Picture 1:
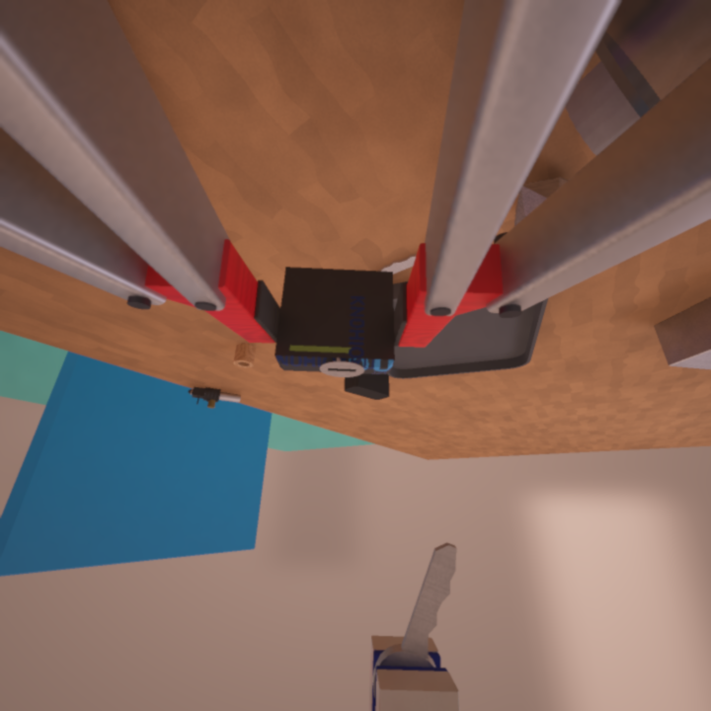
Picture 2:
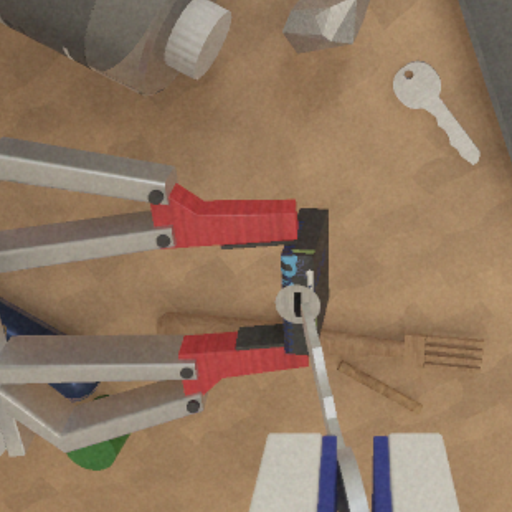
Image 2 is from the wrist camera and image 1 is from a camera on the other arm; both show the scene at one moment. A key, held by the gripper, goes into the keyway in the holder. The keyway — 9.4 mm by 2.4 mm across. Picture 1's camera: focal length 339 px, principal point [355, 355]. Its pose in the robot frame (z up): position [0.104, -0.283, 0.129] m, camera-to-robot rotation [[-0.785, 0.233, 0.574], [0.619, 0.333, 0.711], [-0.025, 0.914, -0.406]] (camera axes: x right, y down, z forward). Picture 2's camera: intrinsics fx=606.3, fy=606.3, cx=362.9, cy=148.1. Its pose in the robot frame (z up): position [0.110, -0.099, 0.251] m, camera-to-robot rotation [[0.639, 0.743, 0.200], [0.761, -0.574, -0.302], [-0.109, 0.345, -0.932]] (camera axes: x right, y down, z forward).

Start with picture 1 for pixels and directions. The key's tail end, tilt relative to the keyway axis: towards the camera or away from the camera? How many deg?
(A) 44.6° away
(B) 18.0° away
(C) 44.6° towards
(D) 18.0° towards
B
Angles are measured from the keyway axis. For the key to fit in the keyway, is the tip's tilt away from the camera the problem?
No
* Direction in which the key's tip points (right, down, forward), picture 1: [0.34, -0.94, 0.04]
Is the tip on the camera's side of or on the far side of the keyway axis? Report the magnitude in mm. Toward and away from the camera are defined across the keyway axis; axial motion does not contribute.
Far side, 17.7 mm
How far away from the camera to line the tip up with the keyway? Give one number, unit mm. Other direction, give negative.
-17.7
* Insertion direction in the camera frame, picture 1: [0.03, -0.92, 0.38]
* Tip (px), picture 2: [305, 306]
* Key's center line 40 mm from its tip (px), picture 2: [348, 493]
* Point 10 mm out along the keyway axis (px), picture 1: [340, 399]
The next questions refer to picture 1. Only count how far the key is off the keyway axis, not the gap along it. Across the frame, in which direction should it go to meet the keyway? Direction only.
left
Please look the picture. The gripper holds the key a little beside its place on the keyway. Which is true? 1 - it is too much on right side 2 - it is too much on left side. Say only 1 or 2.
1
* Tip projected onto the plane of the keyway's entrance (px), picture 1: [440, 385]
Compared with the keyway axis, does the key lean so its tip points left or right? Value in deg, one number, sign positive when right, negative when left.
20.6
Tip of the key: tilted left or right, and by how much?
Right by 20.6°
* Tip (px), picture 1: [451, 545]
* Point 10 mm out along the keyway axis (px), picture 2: [291, 323]
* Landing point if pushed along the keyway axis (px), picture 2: [335, 205]
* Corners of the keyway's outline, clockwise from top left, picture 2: [293, 291], [301, 292], [301, 316], [294, 316]
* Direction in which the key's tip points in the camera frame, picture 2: [-0.26, -0.61, 0.75]
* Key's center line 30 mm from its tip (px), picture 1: [419, 639]
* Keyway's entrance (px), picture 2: [297, 304]
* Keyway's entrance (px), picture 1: [342, 369]
